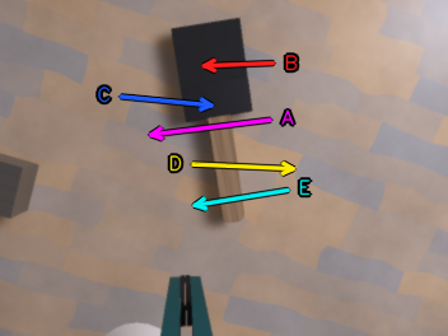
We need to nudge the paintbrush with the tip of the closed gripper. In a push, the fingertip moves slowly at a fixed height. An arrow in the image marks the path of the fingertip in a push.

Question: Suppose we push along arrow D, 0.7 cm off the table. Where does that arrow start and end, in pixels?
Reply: From (193, 164) to (293, 168)

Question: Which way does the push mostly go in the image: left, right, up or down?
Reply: right

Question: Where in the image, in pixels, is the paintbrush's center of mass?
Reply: (216, 106)

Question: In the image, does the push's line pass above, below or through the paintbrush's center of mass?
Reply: Below it

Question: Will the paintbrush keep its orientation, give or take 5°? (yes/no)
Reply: no
